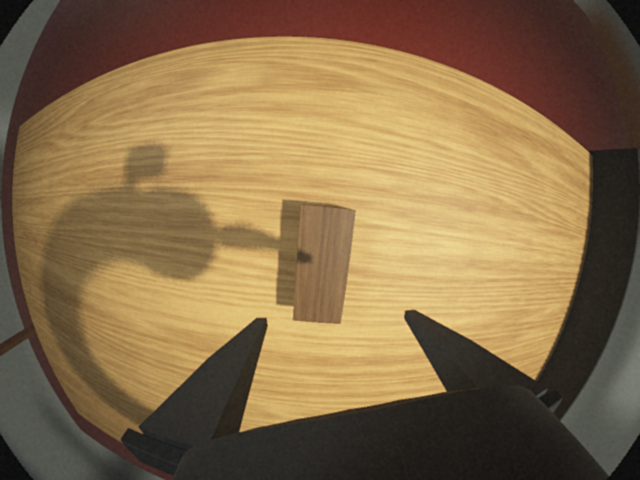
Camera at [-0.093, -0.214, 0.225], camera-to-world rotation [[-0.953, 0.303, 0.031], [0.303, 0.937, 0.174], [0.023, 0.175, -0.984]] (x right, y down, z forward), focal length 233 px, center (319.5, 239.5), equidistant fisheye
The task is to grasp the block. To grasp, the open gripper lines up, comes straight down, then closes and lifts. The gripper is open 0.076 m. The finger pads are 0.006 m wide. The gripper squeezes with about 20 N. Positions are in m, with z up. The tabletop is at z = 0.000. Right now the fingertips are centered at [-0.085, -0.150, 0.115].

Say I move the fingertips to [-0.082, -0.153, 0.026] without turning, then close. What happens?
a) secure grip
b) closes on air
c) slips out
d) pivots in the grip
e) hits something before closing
a

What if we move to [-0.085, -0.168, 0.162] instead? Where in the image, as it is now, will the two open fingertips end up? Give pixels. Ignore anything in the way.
[223, 342] and [440, 331]

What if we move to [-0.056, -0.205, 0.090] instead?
[202, 235] and [323, 230]

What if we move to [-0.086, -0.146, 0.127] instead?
[268, 339] and [414, 330]

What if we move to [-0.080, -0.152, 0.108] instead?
[259, 315] and [390, 309]
